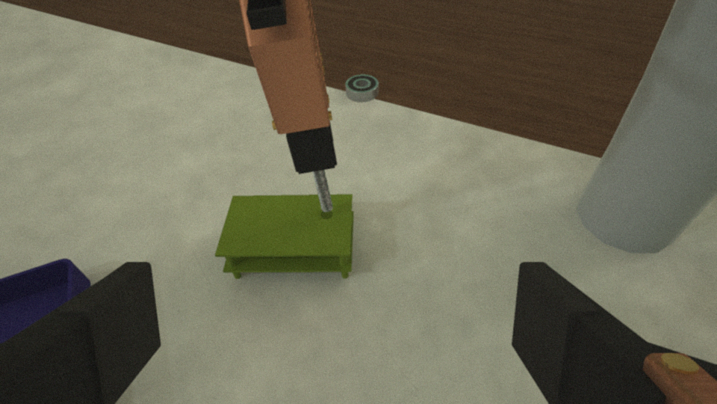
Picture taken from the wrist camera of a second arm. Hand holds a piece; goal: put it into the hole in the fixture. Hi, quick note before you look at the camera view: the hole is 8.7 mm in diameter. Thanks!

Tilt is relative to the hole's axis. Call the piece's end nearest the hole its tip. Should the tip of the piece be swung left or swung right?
It should be swung left.

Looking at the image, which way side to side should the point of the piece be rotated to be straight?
Left

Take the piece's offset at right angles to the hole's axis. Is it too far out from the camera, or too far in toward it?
Too far in toward the camera, 2 mm.
